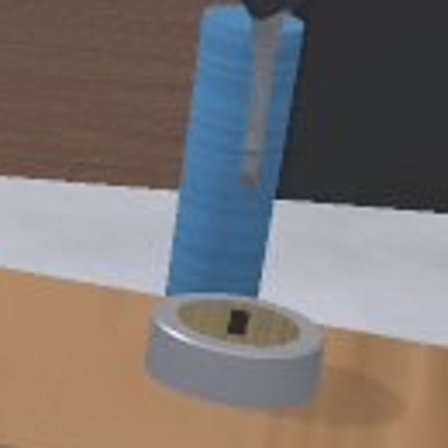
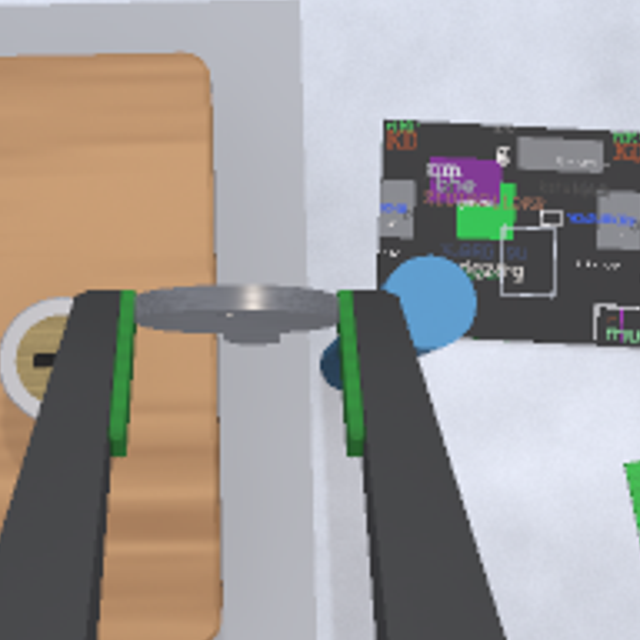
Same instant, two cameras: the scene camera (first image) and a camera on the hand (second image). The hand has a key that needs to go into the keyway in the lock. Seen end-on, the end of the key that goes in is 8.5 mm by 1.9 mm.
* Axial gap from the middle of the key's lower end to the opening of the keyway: 0.76 cm
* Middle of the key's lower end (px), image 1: (248, 185)
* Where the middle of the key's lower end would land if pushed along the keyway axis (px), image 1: (239, 241)
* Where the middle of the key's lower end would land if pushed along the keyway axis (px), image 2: (251, 343)
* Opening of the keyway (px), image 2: (61, 360)
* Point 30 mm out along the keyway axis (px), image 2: (29, 344)
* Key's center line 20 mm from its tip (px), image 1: (267, 38)
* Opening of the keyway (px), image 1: (238, 322)

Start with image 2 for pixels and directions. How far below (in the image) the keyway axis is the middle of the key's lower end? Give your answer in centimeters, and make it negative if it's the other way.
-0.28

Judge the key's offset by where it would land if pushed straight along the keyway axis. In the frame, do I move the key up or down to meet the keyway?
down
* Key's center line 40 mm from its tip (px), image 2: (231, 303)
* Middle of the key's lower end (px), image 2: (252, 338)
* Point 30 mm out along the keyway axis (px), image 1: (275, 84)

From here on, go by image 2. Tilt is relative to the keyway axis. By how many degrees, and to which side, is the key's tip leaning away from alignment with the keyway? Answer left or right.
4 degrees, right

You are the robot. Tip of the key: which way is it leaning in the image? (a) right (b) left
a
